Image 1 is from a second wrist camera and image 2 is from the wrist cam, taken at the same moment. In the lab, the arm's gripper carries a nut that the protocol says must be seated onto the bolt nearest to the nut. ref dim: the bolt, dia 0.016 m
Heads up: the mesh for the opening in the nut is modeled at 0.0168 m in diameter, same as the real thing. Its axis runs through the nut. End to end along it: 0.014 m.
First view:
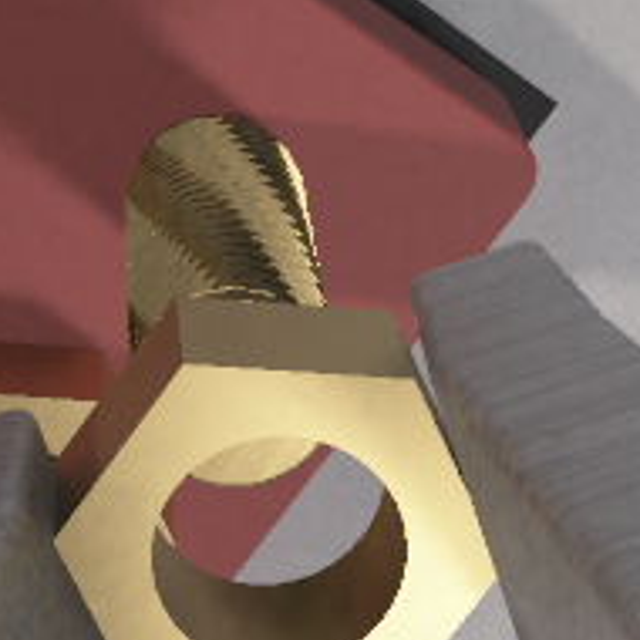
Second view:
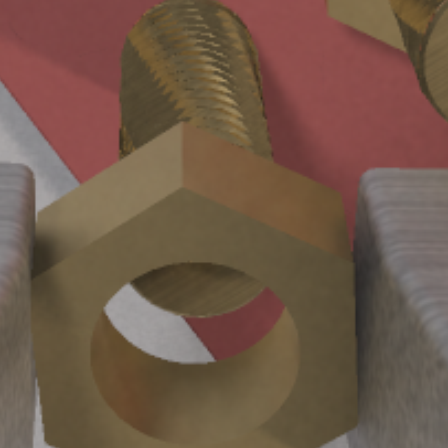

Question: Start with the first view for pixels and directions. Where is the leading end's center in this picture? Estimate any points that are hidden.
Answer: (265, 475)
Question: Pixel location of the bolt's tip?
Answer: (236, 392)
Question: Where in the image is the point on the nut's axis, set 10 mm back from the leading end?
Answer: (275, 533)
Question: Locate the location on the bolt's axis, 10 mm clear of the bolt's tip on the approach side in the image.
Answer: (241, 444)
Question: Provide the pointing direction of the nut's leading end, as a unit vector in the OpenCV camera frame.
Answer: [-0.03, -0.38, 0.93]
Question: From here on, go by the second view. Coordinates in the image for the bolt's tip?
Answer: (199, 246)
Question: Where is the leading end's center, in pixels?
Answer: (194, 278)
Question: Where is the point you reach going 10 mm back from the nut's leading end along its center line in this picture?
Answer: (194, 334)
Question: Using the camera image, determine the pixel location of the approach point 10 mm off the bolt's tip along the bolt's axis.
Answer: (202, 297)
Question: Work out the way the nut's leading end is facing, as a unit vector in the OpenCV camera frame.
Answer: [0.02, -0.47, 0.88]
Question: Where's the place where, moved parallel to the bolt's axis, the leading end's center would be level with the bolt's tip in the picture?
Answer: (191, 223)
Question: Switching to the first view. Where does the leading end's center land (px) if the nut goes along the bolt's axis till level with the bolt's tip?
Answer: (257, 417)
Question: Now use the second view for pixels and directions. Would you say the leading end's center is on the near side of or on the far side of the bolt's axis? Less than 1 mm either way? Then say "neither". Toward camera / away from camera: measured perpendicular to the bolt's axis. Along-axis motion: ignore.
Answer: near side
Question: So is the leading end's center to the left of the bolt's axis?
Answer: yes
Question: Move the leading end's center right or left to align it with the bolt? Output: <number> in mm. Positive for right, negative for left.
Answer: 0.7
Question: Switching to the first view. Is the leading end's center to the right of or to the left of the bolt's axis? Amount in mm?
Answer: right, 1.3 mm
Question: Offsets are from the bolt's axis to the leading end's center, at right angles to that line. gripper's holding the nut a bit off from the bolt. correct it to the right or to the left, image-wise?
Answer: to the left
